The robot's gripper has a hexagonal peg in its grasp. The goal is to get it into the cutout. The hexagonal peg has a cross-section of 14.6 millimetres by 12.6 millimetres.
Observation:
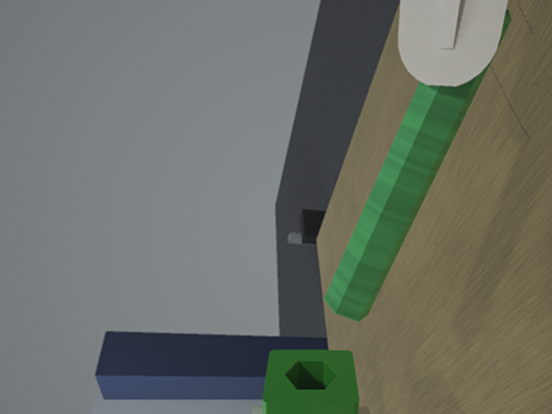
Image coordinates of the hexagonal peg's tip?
(346, 307)
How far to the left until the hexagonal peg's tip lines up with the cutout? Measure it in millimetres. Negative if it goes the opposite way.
10.5
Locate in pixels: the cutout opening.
(311, 374)
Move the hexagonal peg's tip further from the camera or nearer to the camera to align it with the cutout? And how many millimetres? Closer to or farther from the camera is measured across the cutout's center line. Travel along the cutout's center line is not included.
nearer, 2.6 mm
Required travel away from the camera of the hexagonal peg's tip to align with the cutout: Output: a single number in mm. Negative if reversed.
-2.6
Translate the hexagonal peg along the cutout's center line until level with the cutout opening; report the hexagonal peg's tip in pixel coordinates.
(343, 370)
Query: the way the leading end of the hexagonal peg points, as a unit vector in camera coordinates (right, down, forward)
[-0.36, 0.88, 0.33]
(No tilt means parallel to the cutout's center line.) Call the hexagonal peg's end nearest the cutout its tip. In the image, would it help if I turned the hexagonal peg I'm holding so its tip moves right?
Yes
